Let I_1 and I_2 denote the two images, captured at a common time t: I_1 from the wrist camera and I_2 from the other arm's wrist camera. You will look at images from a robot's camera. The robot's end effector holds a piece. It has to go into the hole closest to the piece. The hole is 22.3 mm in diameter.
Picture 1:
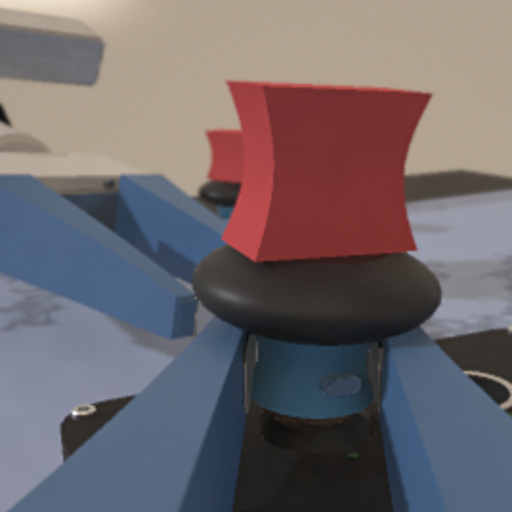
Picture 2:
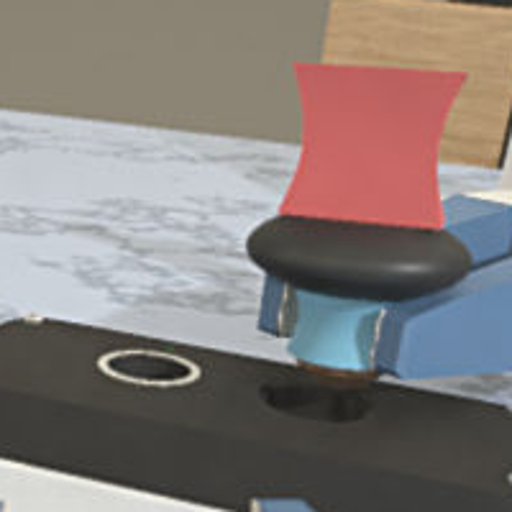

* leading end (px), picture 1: (308, 417)
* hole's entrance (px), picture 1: (317, 423)
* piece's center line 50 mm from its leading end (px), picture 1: (325, 157)
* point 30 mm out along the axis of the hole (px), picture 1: (317, 280)
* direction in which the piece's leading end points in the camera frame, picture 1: [-0.06, 0.96, 0.27]
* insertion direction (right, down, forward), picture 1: [0.00, 0.97, 0.26]
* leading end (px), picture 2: (340, 380)
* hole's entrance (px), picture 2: (315, 400)
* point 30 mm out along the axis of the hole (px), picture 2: (340, 259)
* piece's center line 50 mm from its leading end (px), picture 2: (372, 134)
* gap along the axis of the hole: 4.0 mm
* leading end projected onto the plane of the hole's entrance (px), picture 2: (336, 398)
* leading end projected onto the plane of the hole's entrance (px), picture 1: (308, 436)
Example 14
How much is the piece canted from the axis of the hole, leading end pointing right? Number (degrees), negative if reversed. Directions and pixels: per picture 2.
3
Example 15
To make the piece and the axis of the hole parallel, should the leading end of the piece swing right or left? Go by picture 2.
left
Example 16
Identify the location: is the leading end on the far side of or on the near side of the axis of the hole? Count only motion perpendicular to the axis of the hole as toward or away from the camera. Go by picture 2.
far side
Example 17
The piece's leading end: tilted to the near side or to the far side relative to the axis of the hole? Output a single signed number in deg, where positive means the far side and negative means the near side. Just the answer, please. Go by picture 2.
-2
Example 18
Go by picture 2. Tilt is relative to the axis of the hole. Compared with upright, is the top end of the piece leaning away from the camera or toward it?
away
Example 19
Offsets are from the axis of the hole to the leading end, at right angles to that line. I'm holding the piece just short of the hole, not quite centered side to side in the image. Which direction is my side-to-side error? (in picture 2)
Rightward.
